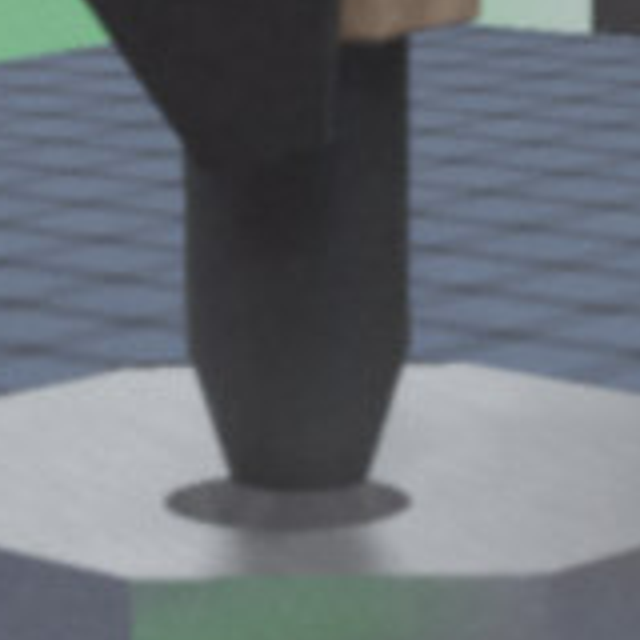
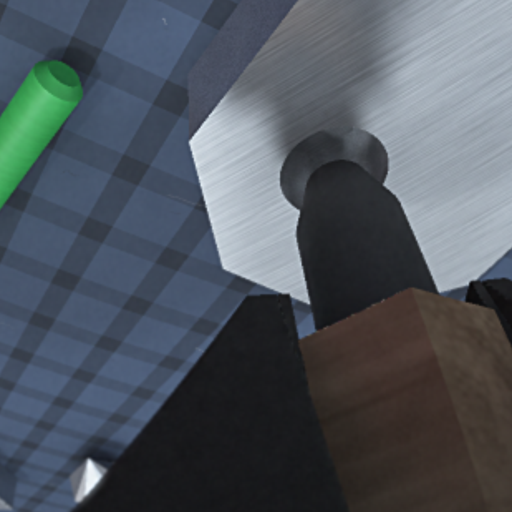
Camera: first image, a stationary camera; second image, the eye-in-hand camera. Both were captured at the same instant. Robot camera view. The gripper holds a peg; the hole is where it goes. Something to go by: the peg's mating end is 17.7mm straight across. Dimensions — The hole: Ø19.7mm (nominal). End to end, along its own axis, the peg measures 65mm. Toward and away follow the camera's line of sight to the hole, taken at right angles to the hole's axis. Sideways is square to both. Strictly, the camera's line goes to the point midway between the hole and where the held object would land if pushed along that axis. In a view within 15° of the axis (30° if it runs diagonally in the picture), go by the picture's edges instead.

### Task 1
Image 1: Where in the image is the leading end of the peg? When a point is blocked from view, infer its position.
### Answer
(299, 476)
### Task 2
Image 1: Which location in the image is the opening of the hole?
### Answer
(287, 501)
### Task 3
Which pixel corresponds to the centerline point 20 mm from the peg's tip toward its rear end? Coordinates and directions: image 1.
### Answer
(296, 227)
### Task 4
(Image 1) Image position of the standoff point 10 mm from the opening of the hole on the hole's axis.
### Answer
(286, 377)
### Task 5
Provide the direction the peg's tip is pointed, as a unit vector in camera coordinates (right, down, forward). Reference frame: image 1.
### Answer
[0.02, 0.98, 0.17]
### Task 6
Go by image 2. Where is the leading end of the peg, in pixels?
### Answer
(336, 185)
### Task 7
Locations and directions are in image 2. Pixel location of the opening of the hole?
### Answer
(335, 174)
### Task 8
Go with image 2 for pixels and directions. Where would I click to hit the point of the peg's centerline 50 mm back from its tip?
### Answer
(417, 449)
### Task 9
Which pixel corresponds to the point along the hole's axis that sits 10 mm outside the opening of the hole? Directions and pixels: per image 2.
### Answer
(347, 211)
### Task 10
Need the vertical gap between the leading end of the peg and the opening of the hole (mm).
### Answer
2.0 mm
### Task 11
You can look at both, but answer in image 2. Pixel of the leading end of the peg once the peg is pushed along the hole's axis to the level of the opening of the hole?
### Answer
(334, 178)
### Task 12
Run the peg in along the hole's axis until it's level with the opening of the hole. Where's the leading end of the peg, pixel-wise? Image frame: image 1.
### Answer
(299, 501)
